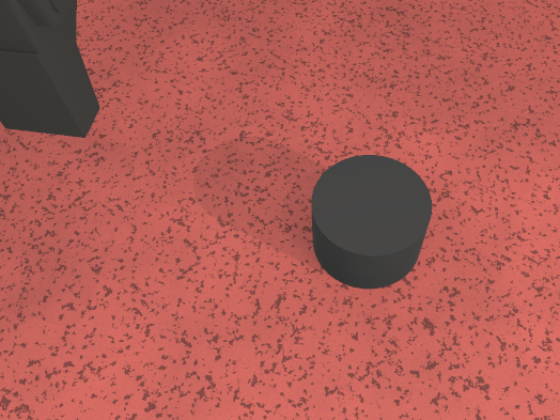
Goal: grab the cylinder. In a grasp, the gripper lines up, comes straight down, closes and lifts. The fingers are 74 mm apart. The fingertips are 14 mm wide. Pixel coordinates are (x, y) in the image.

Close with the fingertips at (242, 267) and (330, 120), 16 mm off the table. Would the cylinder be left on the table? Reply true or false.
true
